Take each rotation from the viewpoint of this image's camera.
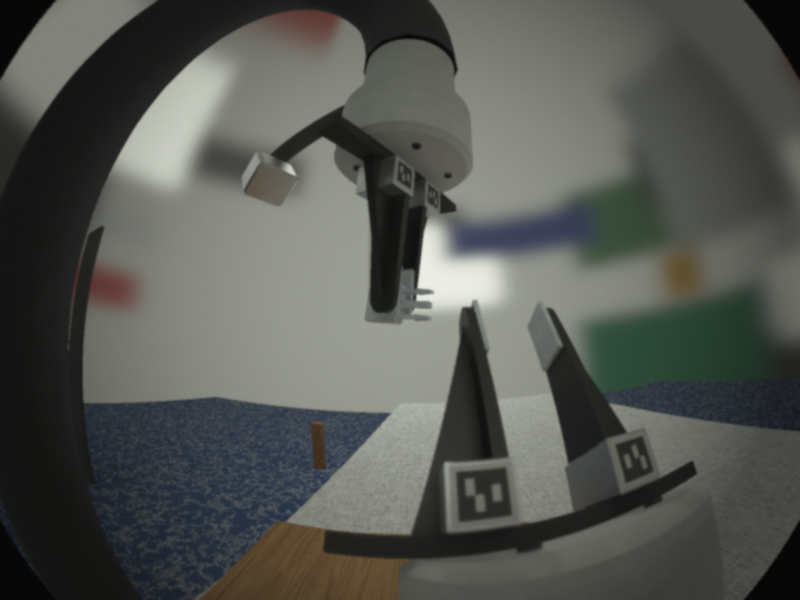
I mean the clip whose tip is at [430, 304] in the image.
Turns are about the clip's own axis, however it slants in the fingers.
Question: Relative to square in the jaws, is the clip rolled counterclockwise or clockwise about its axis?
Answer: Clockwise
